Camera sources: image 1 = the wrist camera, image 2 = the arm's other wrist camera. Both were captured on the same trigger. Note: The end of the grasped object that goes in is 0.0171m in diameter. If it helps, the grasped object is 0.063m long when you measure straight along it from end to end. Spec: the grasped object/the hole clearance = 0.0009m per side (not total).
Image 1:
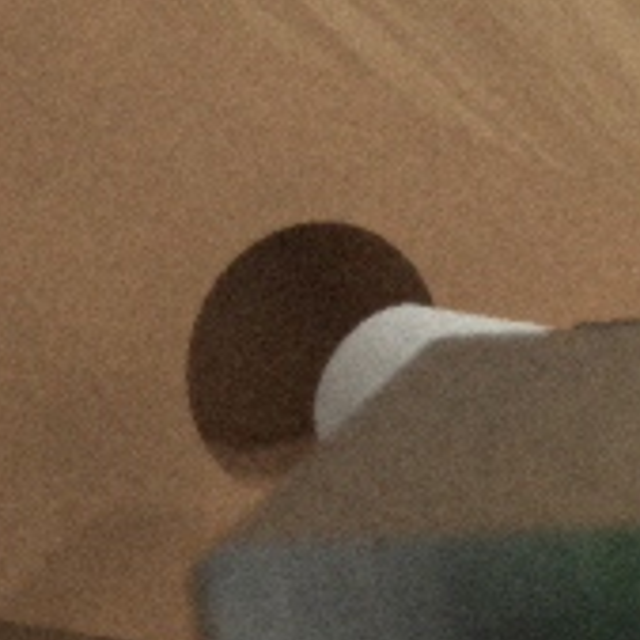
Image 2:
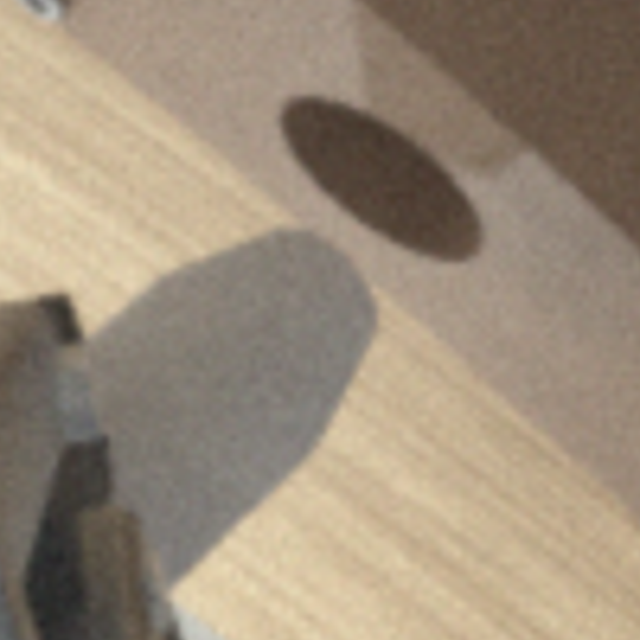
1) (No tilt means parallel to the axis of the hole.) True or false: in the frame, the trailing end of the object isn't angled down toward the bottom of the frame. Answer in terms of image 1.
False
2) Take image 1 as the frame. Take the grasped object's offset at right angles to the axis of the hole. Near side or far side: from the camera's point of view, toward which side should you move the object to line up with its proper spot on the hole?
Far side
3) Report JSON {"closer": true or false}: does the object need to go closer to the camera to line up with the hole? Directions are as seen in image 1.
{"closer": false}
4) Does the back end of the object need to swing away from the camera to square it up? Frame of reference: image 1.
No
